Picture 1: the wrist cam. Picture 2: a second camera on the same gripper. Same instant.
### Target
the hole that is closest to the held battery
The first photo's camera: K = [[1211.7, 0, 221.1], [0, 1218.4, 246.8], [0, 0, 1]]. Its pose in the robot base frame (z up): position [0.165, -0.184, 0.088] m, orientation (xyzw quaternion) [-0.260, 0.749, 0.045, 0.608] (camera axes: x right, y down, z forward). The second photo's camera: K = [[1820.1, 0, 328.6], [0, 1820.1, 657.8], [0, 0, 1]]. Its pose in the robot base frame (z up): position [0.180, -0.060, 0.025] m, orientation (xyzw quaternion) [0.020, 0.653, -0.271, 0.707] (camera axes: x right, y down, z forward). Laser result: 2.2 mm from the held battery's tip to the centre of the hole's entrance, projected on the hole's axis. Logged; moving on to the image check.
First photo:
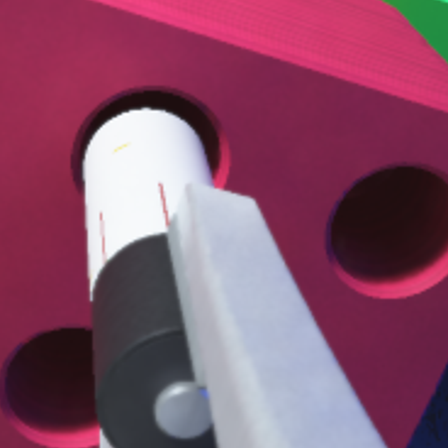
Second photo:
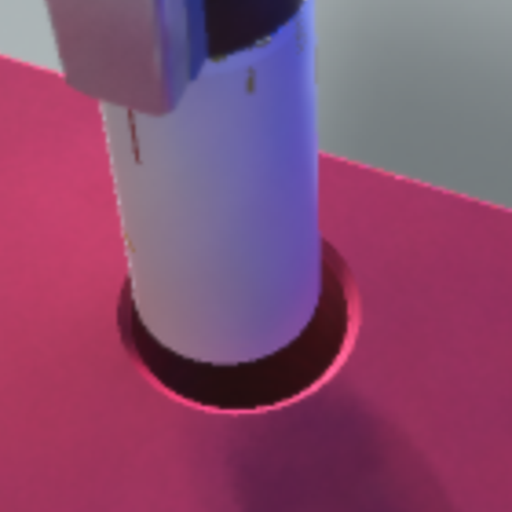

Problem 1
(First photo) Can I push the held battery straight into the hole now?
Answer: Yes. It's lined up and straight, so push it straight in.
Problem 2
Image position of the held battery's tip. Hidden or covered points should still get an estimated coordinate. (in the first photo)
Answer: (145, 166)
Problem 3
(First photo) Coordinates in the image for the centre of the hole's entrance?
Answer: (151, 161)
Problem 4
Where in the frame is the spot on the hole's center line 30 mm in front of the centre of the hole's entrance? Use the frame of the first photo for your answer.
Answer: (173, 280)
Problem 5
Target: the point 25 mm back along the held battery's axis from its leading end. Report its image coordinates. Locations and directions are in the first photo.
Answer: (161, 263)
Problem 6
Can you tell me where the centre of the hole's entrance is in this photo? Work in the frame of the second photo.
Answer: (239, 309)
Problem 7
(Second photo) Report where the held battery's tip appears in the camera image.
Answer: (227, 288)
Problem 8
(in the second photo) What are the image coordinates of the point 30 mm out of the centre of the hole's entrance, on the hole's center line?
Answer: (217, 31)
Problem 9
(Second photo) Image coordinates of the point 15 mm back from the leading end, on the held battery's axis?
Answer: (214, 159)
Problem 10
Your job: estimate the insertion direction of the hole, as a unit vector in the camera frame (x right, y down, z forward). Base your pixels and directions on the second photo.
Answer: [0.00, 0.41, 0.91]
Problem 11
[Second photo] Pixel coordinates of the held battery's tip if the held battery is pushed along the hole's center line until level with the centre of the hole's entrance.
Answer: (228, 305)
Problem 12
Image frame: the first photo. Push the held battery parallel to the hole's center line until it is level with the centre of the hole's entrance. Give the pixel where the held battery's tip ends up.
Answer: (144, 158)
